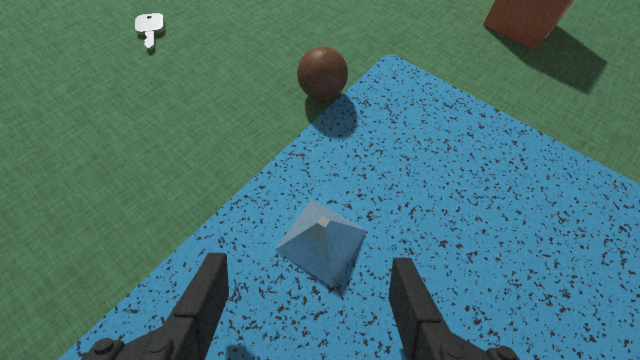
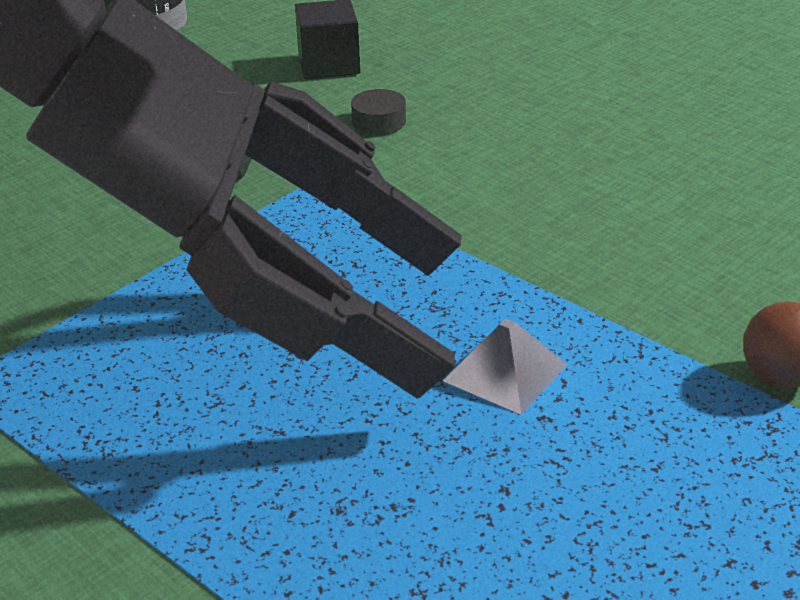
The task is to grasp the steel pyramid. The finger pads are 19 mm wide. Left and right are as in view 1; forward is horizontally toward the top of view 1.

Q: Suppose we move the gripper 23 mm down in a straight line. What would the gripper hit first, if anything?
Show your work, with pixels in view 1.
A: Path of the gripper's tip: [309, 276] to [309, 288]
Height above the table: 25 mm to 2 mm
After 17 mm, a finger hits the table at [233, 303].
Answer: The table
